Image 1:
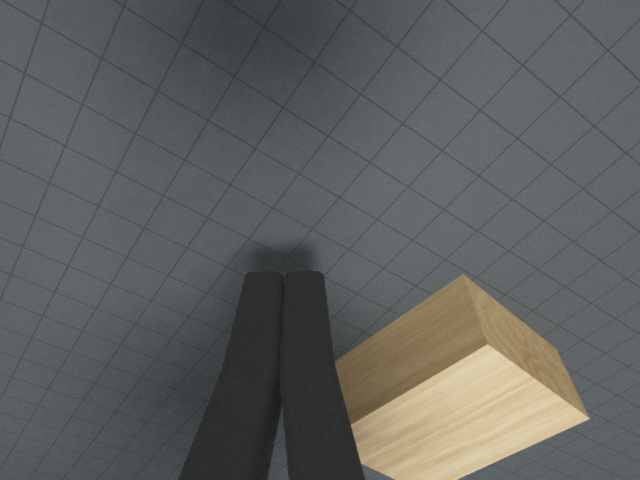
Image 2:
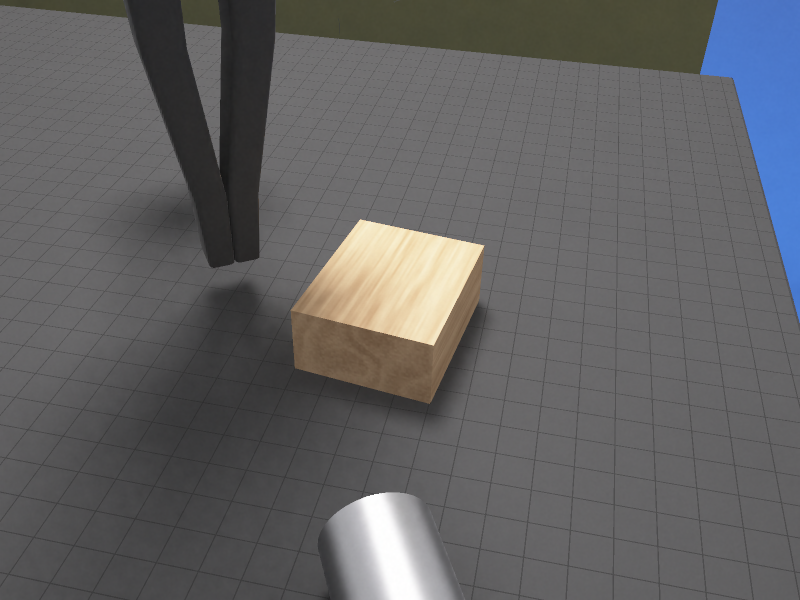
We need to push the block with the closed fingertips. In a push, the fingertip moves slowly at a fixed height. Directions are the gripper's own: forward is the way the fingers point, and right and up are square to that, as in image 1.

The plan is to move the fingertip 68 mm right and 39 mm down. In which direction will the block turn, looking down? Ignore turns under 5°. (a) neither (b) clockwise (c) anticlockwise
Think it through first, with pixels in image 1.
The push goes from (285, 297) to (512, 382).
In image 1, it goes mostly right.
The center of mass is at (442, 394). Projected to the push's height, it's at (445, 406).
The push's line passes above the center of mass.
Pushing right, above the center of mass, turns it clockwise.
Answer: b

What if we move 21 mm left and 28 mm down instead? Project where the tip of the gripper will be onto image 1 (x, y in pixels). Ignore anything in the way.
(218, 365)

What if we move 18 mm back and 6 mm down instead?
(283, 370)

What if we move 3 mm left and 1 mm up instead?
(273, 294)
